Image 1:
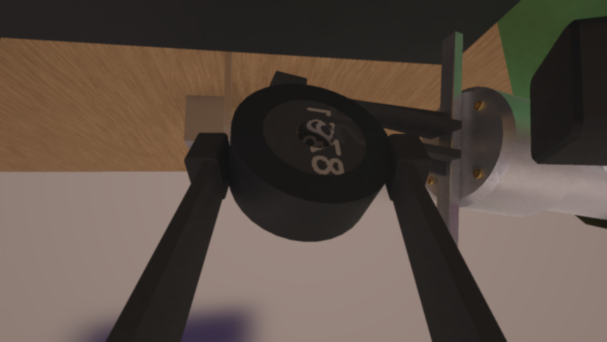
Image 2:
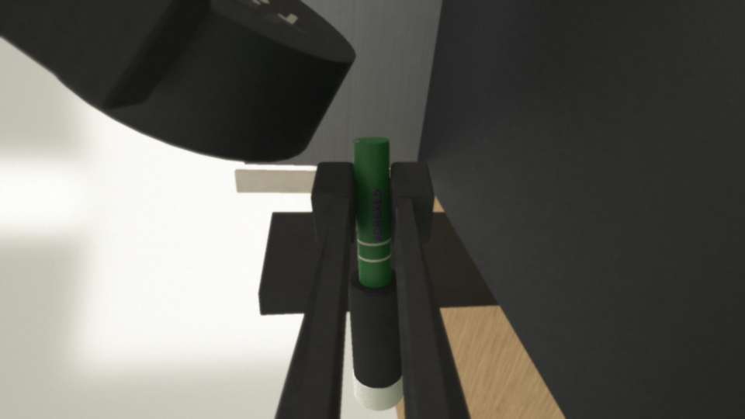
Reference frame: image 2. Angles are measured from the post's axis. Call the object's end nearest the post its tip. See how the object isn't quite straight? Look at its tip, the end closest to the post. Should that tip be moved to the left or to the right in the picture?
Right
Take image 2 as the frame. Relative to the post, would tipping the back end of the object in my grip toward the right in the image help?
No
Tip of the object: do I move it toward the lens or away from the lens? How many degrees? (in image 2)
Toward the lens, 19°
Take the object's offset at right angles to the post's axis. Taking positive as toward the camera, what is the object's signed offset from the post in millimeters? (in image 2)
+7.5 mm
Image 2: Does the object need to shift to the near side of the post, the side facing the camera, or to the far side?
far
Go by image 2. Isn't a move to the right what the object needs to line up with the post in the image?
Yes
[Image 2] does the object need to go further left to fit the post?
no
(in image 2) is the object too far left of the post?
yes
